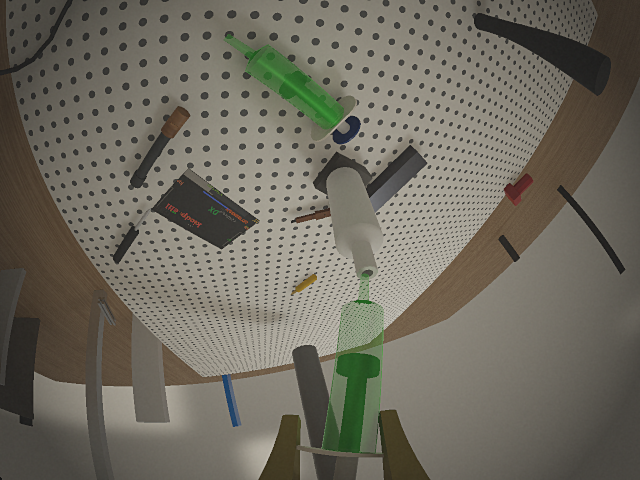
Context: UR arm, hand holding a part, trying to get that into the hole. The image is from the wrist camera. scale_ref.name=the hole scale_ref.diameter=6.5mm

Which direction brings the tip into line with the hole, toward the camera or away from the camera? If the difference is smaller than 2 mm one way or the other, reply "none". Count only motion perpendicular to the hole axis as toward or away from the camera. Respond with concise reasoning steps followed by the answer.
Tip at [364, 276], hole at [367, 273]
Gap along the axis ≈ 1.0 mm
Pushed straight in, it lands at [364, 274]
Its miss has a component of 0.4 px away from the camera
Scale that way ≈ 1.12 px/mm
Offset = 0.4 / 1.12 = 0.4 mm
=> none
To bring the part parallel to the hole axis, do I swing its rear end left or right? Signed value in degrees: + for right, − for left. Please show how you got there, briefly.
Tip at [364, 276]
50 mm back along its center line: [358, 364]
If it were straight, that would be at [383, 362]
The difference has a component of 24.3 px left
At about 2.3 px/mm, that's 24.3 / 2.3 = 10.6 mm
Its rear end leans asin(10.6 / 50) = 12° that way, so its tip points right
=> 12
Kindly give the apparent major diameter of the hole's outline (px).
12
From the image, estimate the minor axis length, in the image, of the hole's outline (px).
7
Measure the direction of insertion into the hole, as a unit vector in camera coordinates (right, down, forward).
[-0.07, -0.66, 0.74]
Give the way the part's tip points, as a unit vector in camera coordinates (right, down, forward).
[0.15, -0.68, 0.72]
